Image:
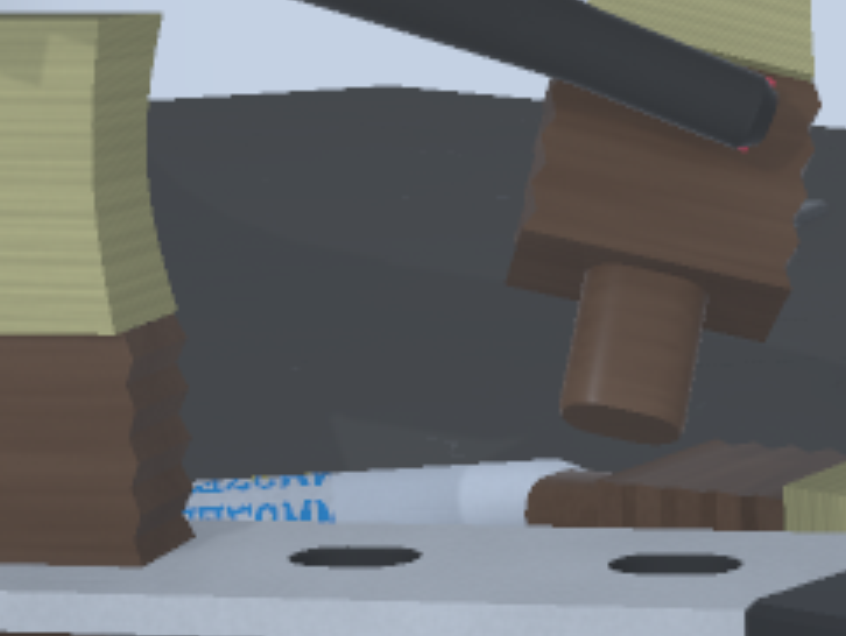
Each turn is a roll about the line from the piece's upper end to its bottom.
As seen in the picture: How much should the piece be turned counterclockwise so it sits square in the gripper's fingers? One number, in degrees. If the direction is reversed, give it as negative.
-7
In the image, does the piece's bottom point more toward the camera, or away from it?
Toward
